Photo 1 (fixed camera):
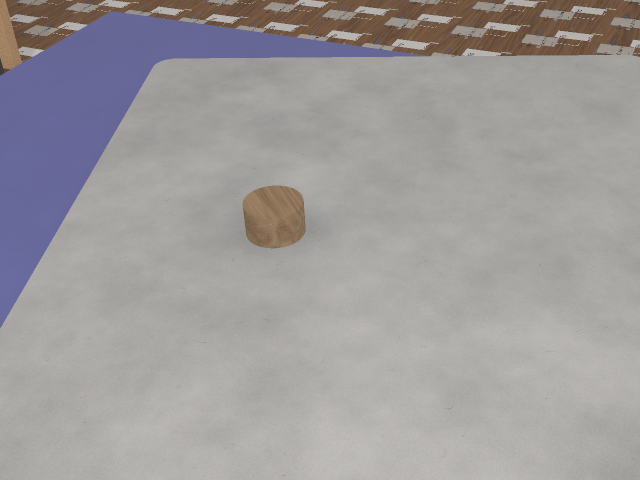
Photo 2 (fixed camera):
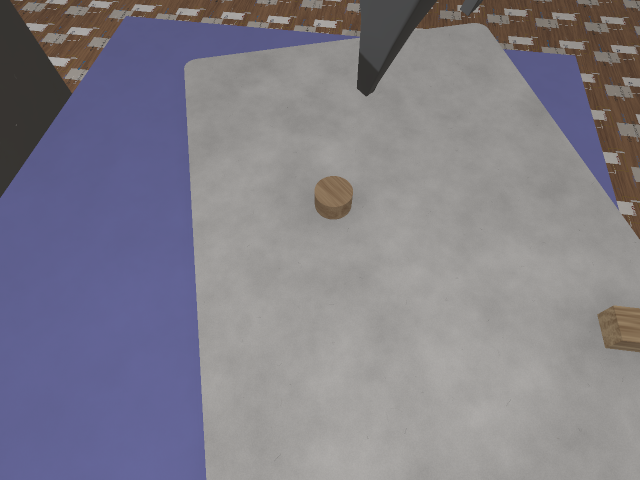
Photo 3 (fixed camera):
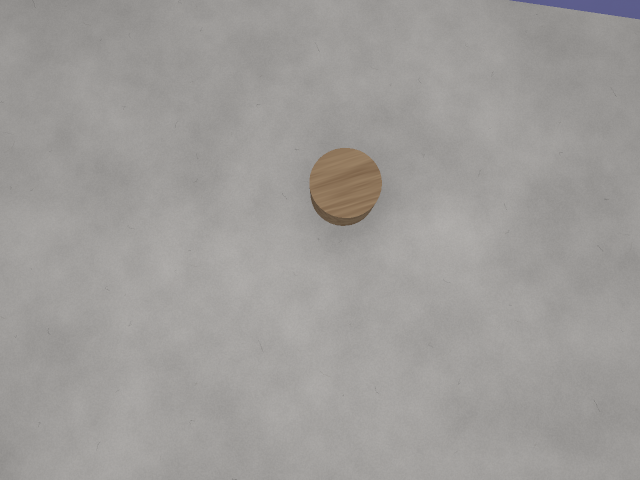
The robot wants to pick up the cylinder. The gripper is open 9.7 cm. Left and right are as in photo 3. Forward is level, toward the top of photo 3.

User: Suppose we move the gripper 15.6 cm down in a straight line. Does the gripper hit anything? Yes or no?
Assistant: No
